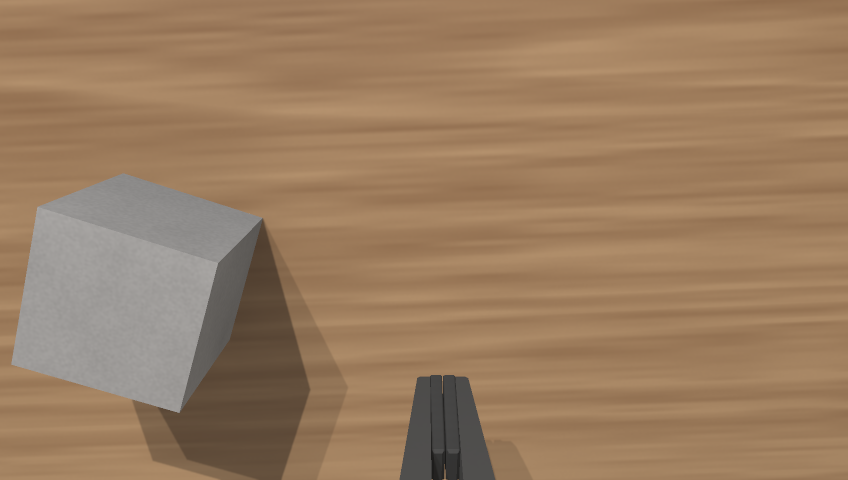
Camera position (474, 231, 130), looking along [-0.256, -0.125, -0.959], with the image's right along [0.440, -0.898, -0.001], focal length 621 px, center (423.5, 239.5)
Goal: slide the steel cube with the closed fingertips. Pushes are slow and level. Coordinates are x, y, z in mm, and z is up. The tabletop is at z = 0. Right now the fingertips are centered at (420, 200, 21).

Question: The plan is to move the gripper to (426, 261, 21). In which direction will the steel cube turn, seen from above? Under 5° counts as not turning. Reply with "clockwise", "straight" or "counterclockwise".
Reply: counterclockwise
